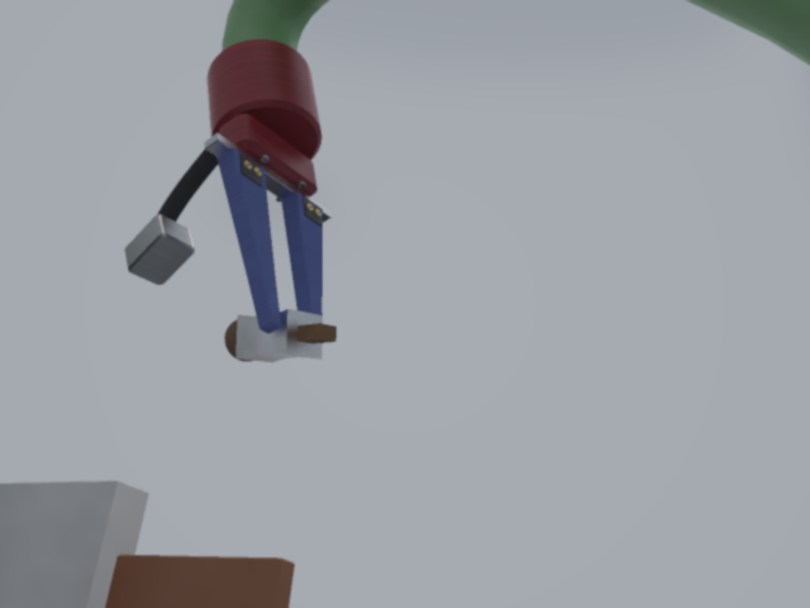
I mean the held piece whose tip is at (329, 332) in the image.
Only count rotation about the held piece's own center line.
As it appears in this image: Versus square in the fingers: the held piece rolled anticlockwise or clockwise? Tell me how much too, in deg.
12° anticlockwise
